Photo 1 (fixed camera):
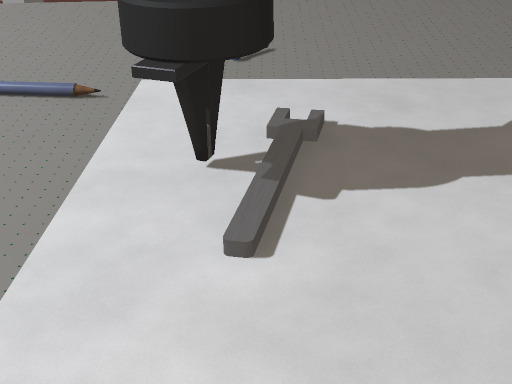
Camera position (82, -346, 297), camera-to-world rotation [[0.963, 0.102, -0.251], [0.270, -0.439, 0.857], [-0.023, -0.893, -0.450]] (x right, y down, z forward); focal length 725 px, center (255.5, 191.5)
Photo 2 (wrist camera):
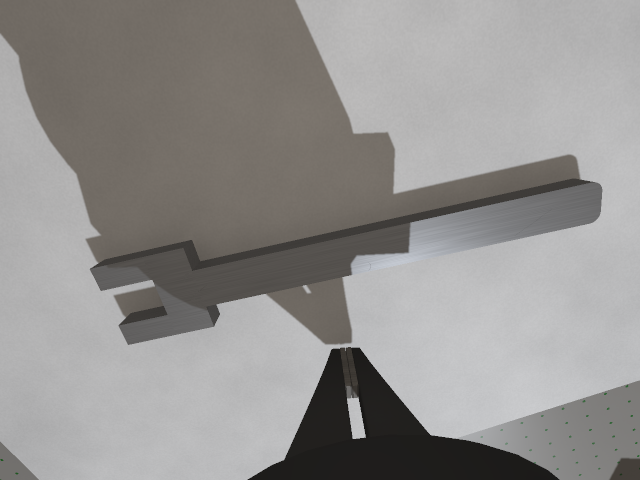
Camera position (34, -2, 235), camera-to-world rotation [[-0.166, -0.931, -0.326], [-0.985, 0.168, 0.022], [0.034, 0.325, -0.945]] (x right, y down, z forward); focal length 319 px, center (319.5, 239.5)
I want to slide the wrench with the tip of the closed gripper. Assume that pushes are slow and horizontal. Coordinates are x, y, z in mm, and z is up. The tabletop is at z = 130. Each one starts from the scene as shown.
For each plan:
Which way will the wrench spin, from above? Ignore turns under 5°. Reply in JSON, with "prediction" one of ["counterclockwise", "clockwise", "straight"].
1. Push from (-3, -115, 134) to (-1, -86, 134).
{"prediction": "straight"}
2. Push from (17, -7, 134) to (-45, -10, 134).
{"prediction": "clockwise"}
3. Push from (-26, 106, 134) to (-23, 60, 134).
{"prediction": "straight"}
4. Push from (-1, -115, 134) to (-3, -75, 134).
{"prediction": "straight"}
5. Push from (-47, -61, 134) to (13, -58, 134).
{"prediction": "counterclockwise"}
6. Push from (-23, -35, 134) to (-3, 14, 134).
{"prediction": "straight"}
